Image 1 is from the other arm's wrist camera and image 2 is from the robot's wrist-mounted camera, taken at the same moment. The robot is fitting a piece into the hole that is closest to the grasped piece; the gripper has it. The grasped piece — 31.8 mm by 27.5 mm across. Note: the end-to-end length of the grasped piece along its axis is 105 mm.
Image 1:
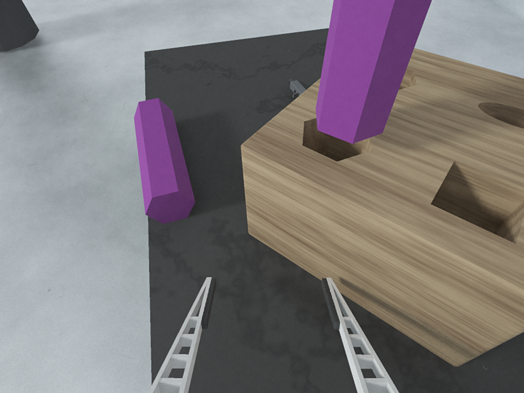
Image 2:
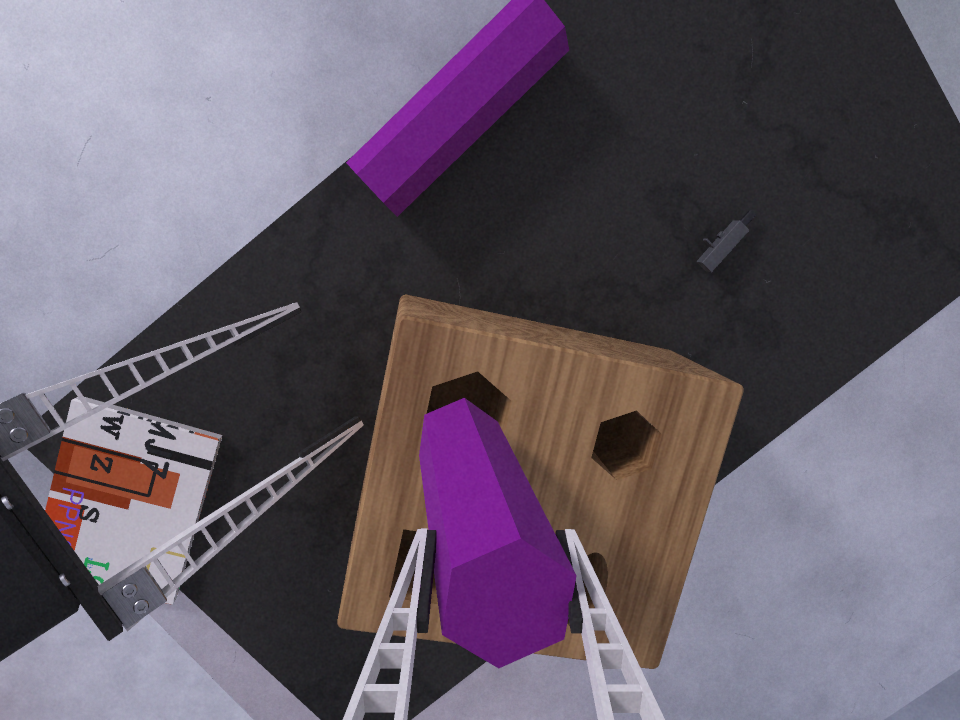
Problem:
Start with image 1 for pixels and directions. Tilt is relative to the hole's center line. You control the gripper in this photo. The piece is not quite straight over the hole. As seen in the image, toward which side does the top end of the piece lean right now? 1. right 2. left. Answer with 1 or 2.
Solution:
1
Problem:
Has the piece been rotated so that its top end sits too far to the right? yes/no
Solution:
yes
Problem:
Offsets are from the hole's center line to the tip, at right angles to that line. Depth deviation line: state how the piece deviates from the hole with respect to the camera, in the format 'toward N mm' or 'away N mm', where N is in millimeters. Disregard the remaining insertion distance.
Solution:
toward 5 mm
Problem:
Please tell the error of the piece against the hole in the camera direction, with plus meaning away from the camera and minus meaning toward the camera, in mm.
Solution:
-5 mm
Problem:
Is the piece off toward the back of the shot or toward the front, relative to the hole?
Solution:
Toward the front
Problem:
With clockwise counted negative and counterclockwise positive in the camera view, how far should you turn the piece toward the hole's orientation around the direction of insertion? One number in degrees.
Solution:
-5°
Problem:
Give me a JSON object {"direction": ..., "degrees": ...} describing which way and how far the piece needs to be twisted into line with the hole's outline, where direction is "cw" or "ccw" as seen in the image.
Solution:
{"direction": "cw", "degrees": 5}
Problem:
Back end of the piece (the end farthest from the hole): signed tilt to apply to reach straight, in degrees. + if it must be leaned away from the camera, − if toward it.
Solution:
-2°
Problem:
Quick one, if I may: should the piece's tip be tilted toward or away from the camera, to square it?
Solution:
Away
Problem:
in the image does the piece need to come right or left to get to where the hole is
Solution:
left
